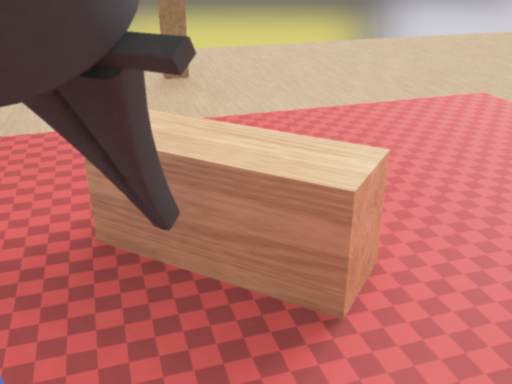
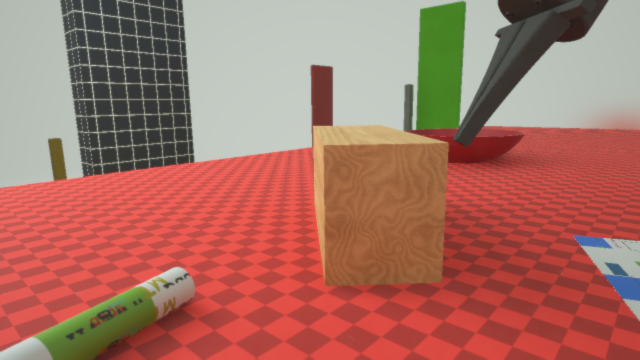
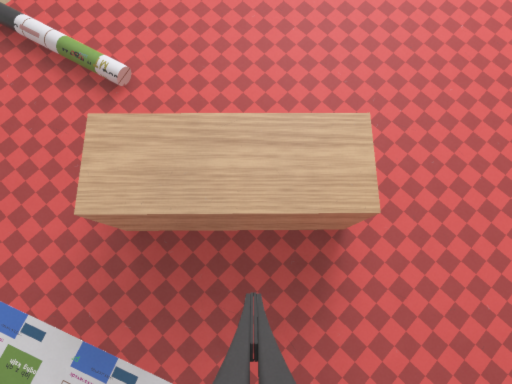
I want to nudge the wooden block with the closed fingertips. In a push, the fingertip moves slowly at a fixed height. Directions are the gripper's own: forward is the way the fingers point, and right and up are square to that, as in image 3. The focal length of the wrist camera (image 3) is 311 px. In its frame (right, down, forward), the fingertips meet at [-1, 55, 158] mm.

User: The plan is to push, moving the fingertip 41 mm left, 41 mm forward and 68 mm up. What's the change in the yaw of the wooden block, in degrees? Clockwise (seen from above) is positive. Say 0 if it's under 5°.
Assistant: 27

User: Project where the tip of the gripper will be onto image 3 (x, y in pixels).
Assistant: [180, 153]
